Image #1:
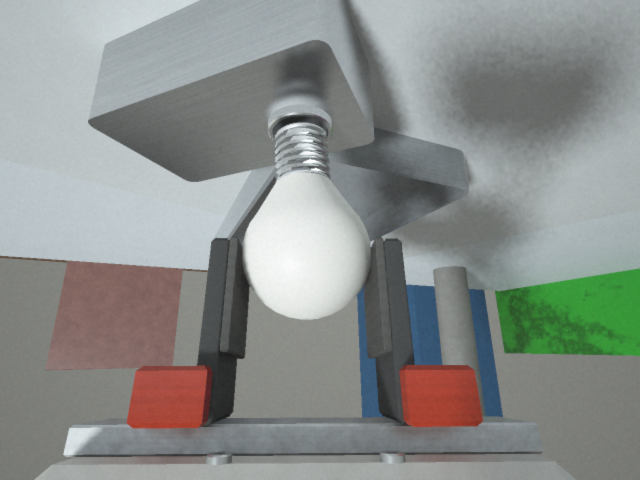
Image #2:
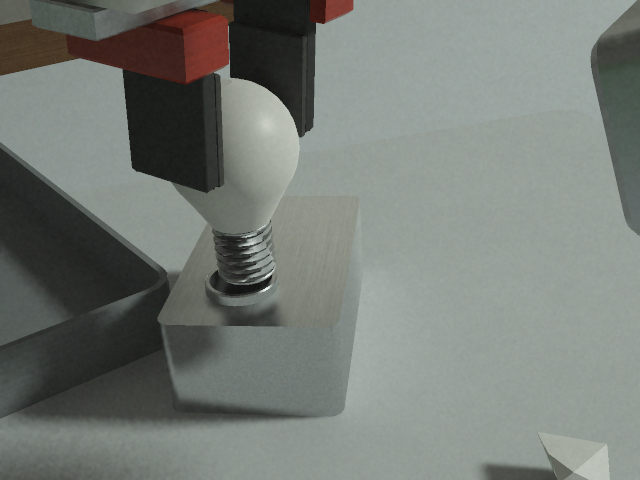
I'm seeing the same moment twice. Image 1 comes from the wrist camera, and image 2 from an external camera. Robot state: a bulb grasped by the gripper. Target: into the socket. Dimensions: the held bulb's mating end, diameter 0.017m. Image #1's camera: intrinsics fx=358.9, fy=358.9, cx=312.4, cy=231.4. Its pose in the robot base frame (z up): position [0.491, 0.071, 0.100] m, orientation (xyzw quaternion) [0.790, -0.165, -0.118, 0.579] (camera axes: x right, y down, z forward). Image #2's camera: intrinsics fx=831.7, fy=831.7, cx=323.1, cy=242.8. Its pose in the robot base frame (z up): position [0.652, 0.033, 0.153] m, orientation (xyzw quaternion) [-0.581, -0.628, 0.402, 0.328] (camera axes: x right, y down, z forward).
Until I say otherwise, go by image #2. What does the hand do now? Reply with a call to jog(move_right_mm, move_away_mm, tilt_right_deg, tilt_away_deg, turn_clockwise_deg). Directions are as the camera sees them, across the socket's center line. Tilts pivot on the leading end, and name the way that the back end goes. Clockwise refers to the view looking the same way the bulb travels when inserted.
jog(-2.2, 2.0, 1, 3, 0)
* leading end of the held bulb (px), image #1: [300, 137]
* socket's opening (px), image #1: [300, 133]
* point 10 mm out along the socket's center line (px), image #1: [300, 160]
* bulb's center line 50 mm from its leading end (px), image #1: [308, 295]
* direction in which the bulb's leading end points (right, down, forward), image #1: [-0.05, -0.95, 0.31]
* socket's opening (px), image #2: [240, 277]
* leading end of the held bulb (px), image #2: [247, 270]
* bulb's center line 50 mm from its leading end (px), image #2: [225, 105]
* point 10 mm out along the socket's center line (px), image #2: [237, 247]
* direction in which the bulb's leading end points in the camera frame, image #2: [0.07, 0.86, 0.50]
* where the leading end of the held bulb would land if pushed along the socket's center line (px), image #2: [248, 280]
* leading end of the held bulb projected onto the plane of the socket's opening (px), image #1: [301, 128]
